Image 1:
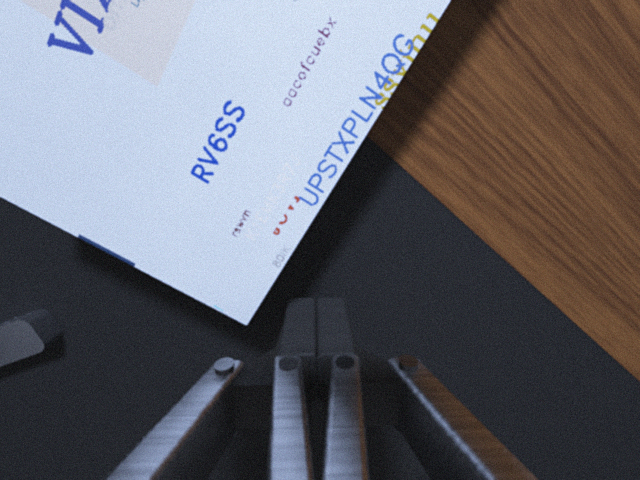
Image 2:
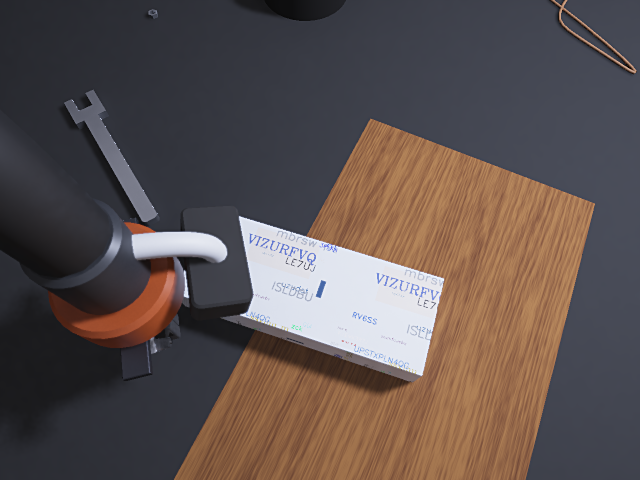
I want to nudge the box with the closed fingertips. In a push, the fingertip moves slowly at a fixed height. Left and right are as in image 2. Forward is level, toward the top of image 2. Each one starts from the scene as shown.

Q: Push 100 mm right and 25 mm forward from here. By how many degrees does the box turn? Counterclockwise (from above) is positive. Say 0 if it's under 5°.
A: -23

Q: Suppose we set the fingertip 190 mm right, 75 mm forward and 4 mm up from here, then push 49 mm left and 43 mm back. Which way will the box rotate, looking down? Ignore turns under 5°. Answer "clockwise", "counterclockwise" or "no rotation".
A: clockwise

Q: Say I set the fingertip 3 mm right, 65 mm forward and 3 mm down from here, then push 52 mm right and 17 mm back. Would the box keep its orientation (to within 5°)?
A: Yes

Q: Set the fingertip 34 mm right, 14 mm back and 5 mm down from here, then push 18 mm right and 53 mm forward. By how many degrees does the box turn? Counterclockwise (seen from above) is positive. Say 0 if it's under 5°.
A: -20

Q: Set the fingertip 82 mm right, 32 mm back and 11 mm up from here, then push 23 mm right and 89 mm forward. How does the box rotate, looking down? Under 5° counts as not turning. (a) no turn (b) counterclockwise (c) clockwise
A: c

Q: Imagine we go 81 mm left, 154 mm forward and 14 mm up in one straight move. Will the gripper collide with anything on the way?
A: No

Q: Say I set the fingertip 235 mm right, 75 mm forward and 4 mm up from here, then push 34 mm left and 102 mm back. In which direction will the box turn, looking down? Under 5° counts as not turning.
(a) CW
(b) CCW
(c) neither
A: a

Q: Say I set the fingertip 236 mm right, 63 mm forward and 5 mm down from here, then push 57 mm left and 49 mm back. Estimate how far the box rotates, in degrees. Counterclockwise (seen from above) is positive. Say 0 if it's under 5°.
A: -21

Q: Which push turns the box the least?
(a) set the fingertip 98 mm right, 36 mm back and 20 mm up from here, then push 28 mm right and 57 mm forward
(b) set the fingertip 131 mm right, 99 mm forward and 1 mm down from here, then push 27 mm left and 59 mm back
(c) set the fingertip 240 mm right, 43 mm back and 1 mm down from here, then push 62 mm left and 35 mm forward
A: (c)
